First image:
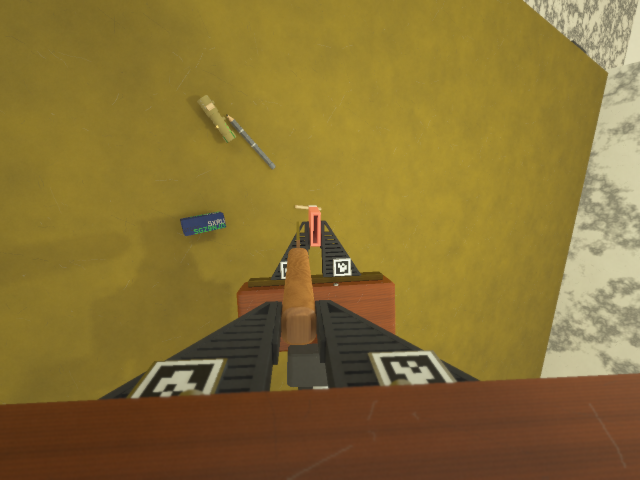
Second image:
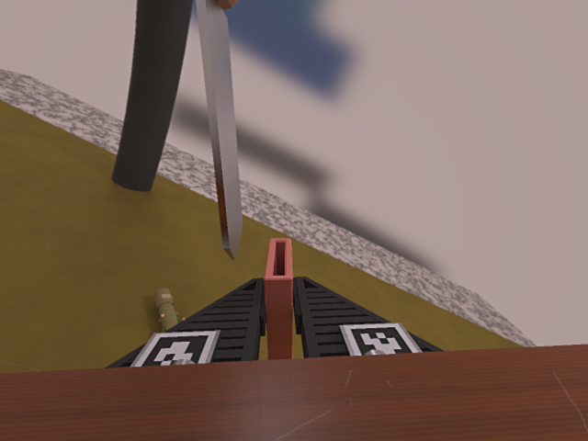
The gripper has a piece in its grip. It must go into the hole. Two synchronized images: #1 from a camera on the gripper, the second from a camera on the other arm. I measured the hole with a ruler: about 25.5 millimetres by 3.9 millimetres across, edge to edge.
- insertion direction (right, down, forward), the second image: [0.00, 0.94, 0.35]
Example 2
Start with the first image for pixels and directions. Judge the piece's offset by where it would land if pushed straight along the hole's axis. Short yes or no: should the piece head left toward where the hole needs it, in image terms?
No
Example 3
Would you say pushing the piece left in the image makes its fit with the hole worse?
Yes
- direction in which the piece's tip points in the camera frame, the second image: [0.00, 0.93, 0.36]
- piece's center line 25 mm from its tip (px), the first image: (298, 240)
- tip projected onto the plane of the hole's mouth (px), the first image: (297, 232)
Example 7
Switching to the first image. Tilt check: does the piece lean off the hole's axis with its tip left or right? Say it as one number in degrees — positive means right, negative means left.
0
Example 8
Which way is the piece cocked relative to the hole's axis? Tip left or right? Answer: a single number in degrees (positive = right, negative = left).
0
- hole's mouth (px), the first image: (315, 229)
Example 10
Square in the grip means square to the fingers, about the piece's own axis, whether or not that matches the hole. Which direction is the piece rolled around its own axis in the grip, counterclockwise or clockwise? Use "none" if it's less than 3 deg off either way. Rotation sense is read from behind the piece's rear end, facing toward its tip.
none
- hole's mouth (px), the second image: (279, 255)
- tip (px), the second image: (235, 253)
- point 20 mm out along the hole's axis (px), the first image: (317, 234)
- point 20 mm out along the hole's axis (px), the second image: (278, 203)
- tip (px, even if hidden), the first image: (297, 233)
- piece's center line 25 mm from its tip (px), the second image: (229, 184)
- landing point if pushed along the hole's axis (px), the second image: (236, 259)
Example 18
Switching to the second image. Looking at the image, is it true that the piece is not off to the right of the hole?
Yes
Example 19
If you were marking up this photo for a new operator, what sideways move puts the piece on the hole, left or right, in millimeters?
Right, 15.6 mm
